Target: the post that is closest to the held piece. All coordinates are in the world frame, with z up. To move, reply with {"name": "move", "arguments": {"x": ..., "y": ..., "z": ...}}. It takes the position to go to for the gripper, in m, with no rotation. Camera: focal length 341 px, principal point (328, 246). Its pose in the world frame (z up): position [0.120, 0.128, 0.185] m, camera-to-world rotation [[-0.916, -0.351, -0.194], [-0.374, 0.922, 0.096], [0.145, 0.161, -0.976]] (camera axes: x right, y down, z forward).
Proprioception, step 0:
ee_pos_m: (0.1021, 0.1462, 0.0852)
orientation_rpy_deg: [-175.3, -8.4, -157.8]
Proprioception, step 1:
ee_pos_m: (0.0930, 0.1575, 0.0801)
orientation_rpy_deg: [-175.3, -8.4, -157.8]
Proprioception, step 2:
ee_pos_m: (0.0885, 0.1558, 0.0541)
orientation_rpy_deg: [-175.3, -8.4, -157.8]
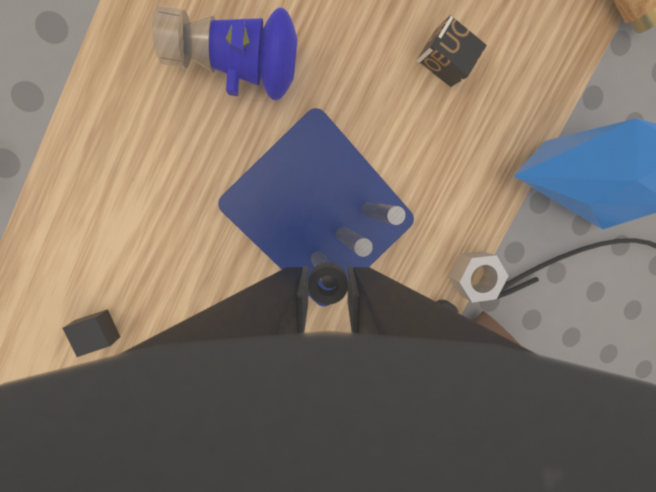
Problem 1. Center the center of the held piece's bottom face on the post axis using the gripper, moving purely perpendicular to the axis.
{"name": "move", "arguments": {"x": 0.0873, "y": 0.1553, "z": 0.0541}}

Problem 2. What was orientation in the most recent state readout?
[-175.3, -8.4, -157.8]
